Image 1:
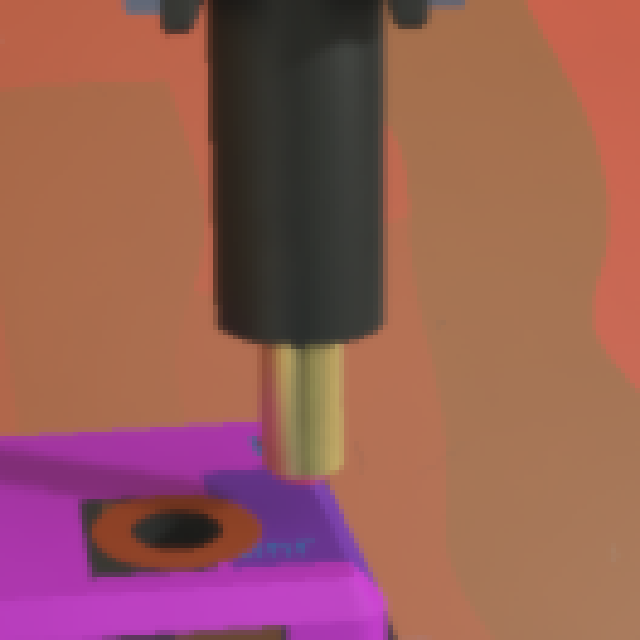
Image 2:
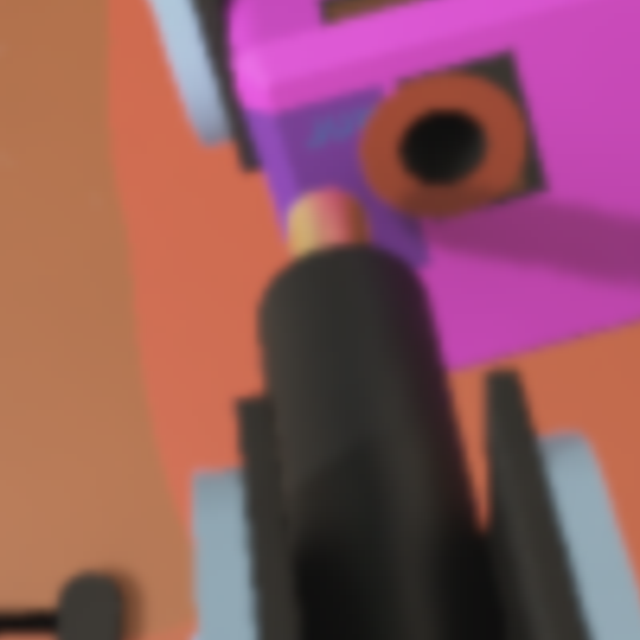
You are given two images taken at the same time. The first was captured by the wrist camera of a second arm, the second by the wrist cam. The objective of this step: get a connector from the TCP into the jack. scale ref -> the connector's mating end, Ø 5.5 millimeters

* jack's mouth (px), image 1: (176, 530)
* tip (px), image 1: (302, 472)
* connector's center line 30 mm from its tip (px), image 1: (294, 35)
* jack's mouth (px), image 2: (443, 146)
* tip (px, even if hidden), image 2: (326, 217)
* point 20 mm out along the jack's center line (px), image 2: (490, 325)
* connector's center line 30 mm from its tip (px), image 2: (380, 526)
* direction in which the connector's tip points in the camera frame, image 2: [-0.10, -0.39, 0.92]
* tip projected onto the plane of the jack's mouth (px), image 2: (321, 190)
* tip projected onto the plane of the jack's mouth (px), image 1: (303, 516)
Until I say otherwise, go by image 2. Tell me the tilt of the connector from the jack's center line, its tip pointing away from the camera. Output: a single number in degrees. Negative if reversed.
0
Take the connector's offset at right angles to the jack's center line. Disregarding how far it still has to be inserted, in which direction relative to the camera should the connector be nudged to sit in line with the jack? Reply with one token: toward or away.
toward
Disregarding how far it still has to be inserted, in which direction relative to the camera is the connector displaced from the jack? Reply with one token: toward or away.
away
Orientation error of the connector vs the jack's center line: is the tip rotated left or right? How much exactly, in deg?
0°
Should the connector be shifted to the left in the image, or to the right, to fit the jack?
It should be shifted to the right.
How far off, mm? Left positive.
9 mm
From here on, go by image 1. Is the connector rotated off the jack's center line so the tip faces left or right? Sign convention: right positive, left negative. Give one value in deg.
0
